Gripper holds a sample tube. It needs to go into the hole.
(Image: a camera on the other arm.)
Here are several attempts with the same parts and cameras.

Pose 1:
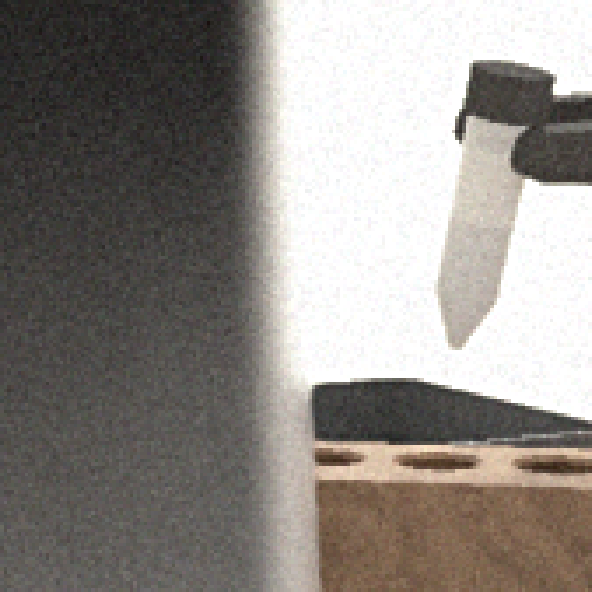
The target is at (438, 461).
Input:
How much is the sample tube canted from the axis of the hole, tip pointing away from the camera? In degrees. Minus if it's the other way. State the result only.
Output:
+16

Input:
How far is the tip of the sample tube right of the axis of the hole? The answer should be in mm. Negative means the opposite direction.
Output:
+3.7
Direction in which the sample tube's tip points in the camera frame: [-0.11, 0.94, 0.33]

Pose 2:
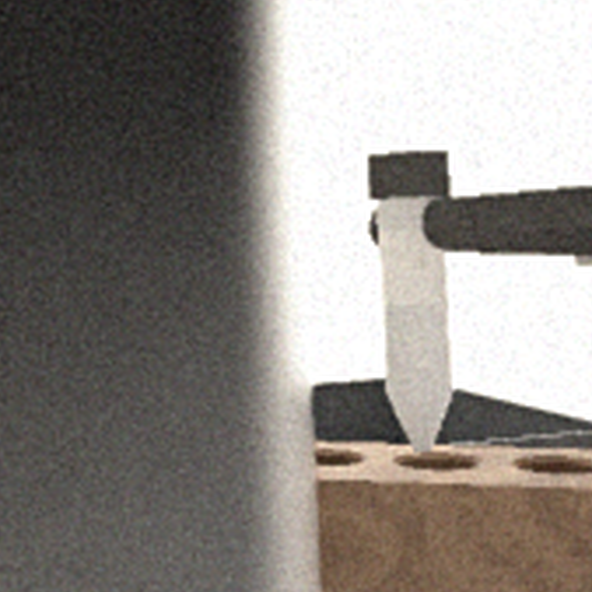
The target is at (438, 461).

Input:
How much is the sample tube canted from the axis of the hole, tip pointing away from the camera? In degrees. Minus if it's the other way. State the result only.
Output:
-3

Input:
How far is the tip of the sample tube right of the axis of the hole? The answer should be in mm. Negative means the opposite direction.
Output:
-3.0
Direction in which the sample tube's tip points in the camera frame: [0.04, 1.00, -0.04]

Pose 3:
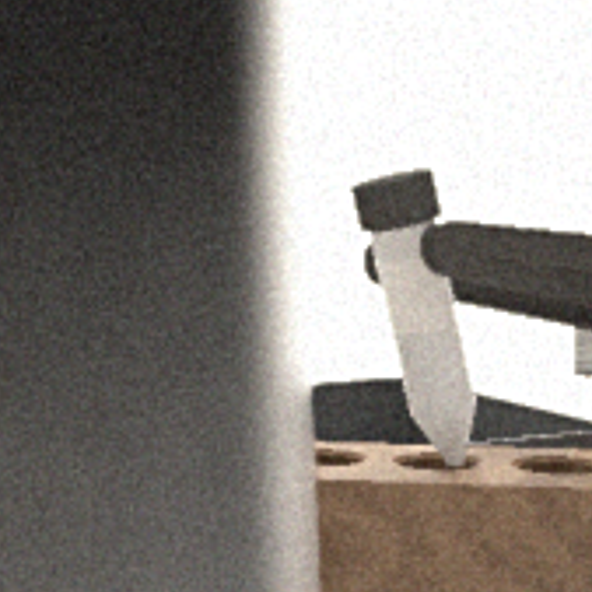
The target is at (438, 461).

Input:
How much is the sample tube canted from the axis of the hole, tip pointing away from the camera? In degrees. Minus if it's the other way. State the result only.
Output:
+7

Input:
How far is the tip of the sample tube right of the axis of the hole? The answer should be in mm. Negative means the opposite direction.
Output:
+3.5
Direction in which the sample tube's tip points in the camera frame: [0.24, 0.97, 0.09]

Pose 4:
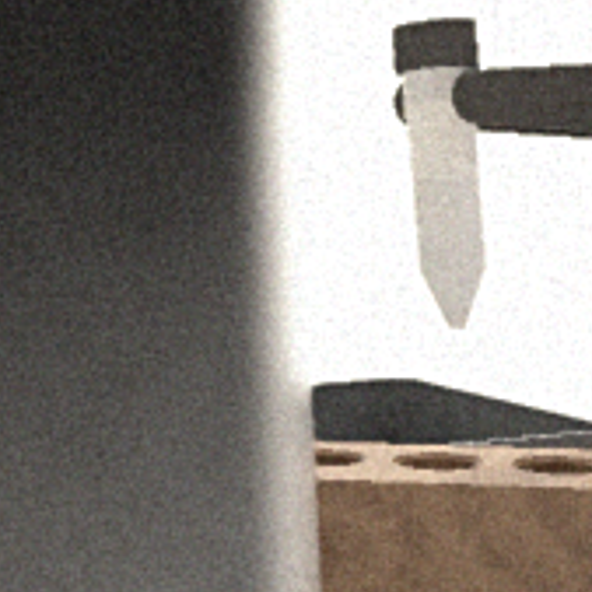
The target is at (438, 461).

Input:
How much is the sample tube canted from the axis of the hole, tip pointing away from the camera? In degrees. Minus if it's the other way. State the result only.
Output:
-2

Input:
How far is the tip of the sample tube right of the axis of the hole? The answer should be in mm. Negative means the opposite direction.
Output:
+4.2
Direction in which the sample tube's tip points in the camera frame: [0.07, 1.00, -0.04]

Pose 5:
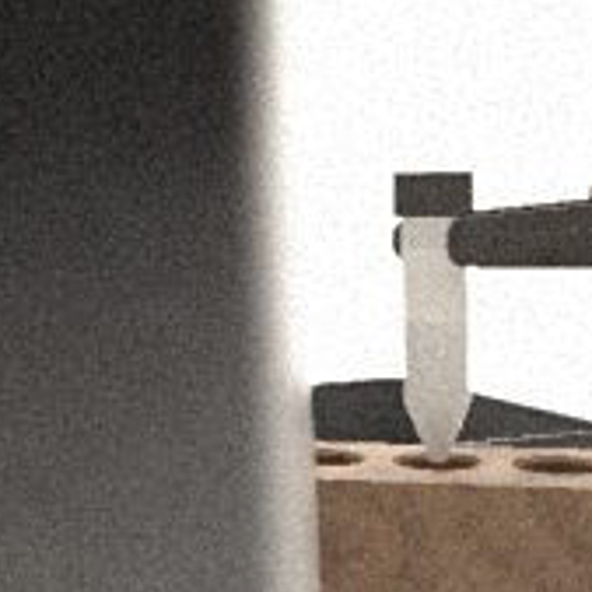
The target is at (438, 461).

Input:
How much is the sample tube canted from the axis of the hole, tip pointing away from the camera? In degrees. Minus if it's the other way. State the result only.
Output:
0

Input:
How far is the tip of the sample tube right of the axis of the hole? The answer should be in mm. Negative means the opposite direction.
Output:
0.0
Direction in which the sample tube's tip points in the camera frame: [0.02, 1.00, 0.02]

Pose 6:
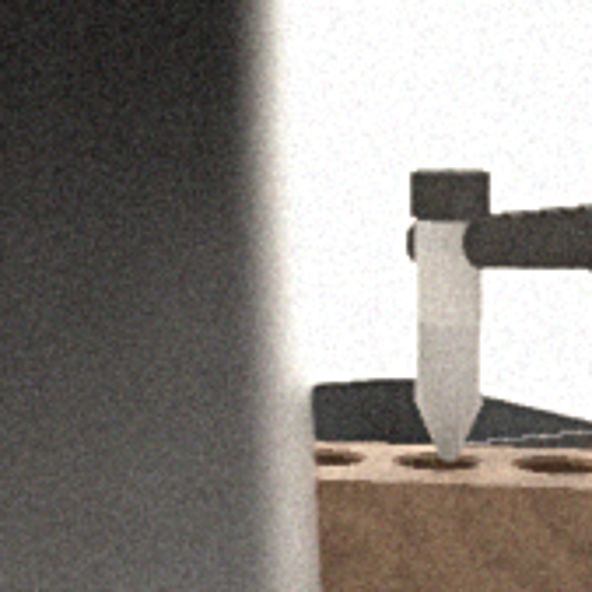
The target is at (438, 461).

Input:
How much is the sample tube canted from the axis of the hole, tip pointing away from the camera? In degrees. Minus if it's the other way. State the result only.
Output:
+6

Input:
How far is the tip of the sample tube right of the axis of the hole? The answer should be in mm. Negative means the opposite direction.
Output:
+2.0
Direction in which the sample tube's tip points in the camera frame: [0.02, 0.99, 0.13]

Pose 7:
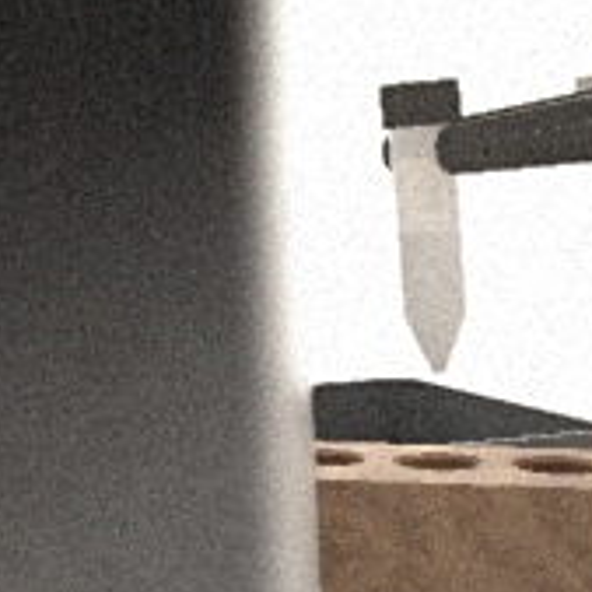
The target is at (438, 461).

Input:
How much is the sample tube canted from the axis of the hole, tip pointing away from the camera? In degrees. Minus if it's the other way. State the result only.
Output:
+1

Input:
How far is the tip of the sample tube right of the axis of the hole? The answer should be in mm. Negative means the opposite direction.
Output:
+0.5
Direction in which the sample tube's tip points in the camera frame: [0.07, 1.00, 0.02]

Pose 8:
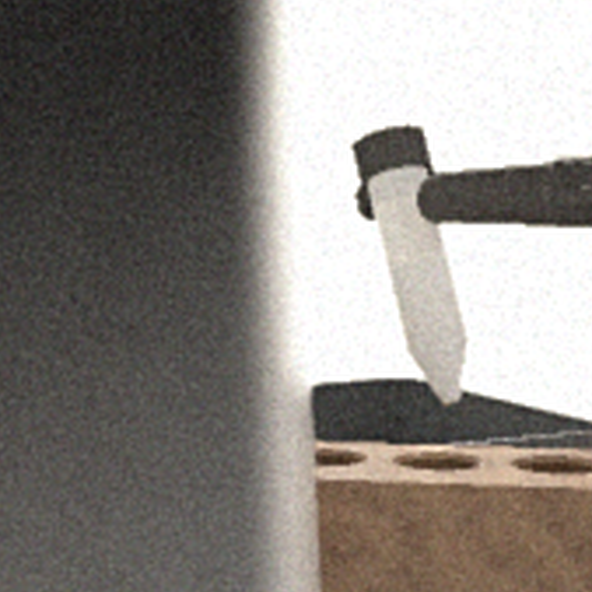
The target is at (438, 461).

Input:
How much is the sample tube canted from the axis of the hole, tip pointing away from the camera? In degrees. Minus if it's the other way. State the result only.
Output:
-16

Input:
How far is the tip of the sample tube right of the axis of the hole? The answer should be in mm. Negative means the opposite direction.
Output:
+2.8
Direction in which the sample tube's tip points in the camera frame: [0.17, 0.94, -0.29]
